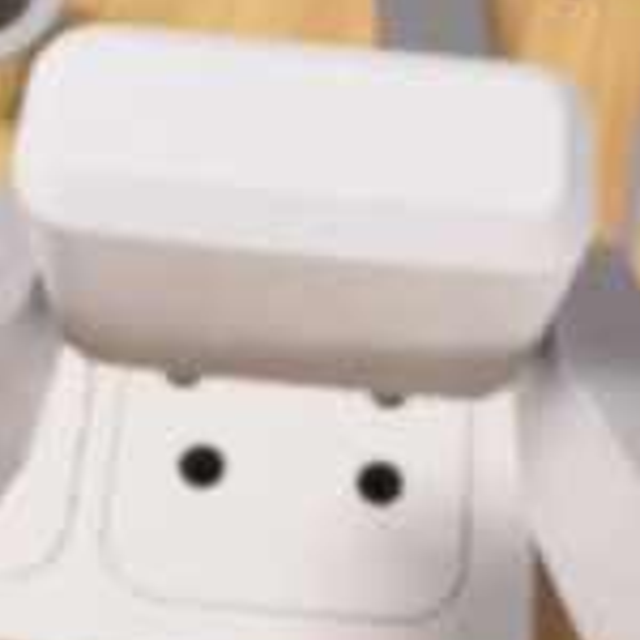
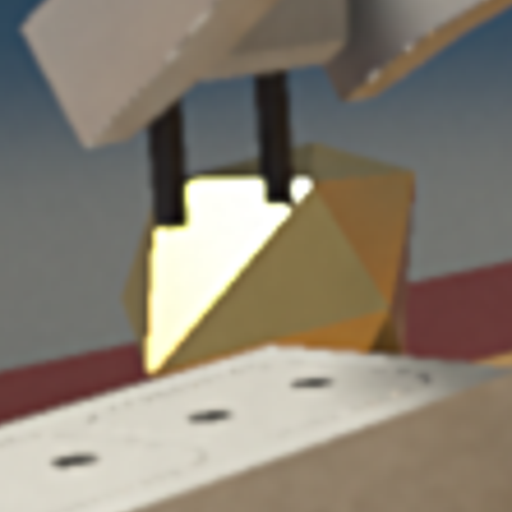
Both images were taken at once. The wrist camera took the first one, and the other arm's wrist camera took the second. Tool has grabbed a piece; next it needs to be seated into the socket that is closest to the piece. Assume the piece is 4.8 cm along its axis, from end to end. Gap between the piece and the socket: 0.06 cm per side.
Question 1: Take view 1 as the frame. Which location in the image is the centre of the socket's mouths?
(290, 474)

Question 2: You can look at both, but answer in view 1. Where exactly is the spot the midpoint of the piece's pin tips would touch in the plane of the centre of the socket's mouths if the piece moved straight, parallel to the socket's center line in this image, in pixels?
(278, 462)

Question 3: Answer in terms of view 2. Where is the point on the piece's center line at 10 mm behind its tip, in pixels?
(221, 135)

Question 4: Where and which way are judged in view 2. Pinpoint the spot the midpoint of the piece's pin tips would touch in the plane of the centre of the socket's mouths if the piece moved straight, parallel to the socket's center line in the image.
(246, 401)

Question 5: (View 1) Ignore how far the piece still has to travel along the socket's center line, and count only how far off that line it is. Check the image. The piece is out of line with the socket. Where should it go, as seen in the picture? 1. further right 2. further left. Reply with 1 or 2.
1

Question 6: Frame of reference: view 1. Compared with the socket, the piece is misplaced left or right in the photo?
Left

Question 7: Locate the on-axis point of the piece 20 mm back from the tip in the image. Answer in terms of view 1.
(294, 297)

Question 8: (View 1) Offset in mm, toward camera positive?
-1.3 mm

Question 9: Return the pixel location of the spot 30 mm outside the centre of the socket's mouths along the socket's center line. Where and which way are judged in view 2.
(237, 160)

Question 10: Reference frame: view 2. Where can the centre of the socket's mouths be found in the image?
(262, 399)

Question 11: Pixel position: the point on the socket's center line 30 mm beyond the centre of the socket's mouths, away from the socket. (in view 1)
(304, 367)

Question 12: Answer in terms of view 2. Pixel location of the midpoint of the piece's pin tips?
(227, 217)

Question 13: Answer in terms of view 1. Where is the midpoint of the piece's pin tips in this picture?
(286, 381)

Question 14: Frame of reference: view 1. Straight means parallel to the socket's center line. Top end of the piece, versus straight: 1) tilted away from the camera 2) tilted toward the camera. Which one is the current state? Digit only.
2

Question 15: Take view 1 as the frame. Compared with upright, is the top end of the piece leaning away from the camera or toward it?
toward

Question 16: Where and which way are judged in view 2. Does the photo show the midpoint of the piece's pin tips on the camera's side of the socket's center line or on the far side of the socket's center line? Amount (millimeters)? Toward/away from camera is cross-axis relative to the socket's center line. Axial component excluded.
0.2 mm to the camera's side
